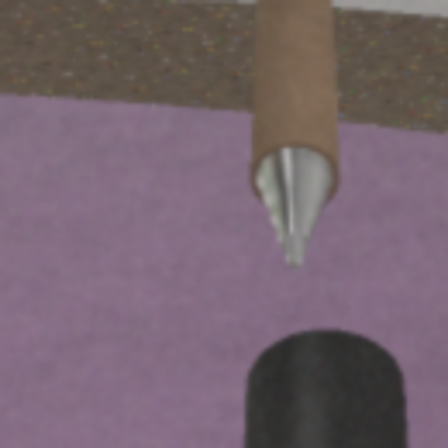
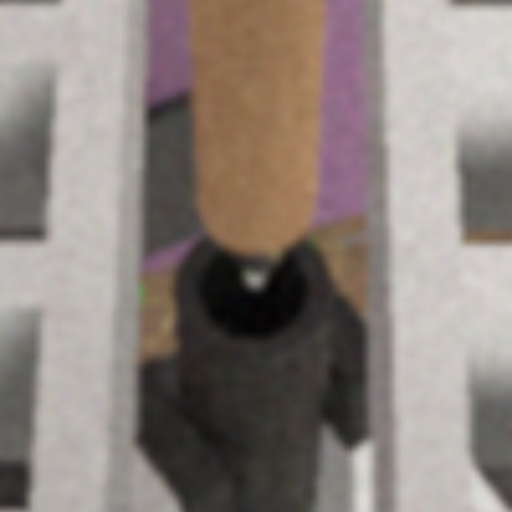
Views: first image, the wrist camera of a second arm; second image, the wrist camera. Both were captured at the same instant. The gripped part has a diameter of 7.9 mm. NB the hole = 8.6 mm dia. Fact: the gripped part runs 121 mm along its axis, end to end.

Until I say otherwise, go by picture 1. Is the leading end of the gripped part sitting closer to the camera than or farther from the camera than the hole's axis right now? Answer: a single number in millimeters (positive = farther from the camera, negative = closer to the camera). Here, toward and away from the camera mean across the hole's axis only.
-4
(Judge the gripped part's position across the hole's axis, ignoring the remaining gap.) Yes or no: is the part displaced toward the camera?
Yes
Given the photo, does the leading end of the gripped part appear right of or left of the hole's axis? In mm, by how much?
2 mm left
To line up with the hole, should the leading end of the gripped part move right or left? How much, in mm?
2 mm right
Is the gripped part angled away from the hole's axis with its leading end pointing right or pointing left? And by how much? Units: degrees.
0°
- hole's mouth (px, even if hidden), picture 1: (325, 386)
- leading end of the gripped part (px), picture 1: (294, 266)
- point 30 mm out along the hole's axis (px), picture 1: (322, 176)
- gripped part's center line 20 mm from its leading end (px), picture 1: (295, 138)
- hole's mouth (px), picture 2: (253, 289)
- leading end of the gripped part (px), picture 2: (256, 280)
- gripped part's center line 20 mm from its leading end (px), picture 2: (256, 152)
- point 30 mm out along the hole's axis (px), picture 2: (254, 103)
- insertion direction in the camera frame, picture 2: [0.03, 0.56, 0.83]
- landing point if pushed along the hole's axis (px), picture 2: (255, 340)
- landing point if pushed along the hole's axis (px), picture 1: (294, 352)
